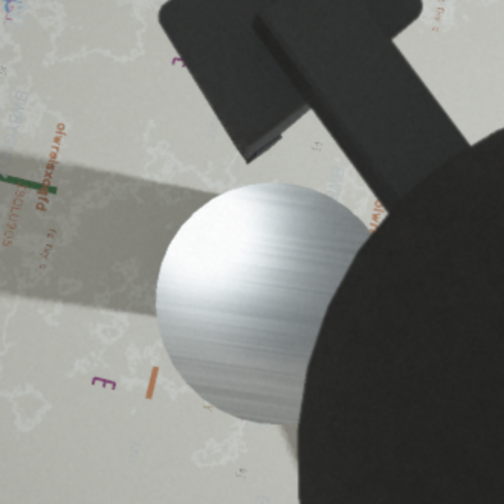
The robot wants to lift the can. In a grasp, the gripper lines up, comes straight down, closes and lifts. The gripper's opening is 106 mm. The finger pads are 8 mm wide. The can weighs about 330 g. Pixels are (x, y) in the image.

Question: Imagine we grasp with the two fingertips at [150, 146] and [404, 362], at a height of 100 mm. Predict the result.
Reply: It's held firmly, and lifts cleanly.
